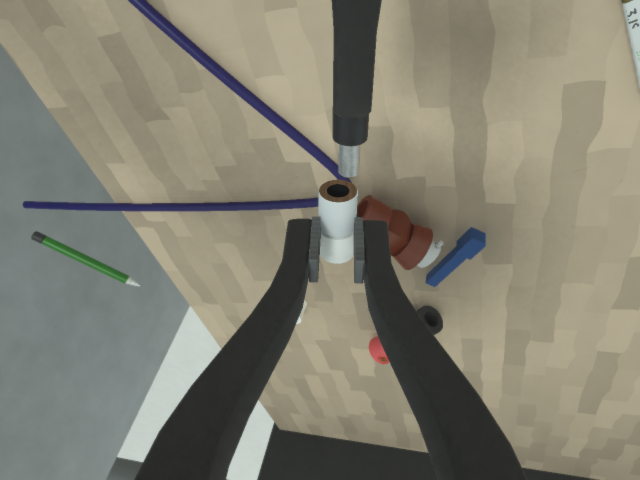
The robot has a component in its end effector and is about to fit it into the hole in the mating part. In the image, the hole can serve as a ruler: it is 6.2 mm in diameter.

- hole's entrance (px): (338, 190)
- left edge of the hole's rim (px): (326, 190)
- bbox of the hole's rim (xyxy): [326, 184, 349, 197]
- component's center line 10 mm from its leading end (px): (349, 140)
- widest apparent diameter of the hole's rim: 23 px
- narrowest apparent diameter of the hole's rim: 13 px
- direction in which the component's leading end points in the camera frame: [0.01, 0.74, 0.67]
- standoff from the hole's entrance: 0.0062 m
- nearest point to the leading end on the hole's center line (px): (338, 171)
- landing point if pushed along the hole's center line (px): (347, 193)

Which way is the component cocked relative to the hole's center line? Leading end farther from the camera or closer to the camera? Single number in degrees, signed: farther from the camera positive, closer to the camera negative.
0.0

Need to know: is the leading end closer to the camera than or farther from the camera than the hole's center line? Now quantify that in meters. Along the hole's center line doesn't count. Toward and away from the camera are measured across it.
0.0009 m closer
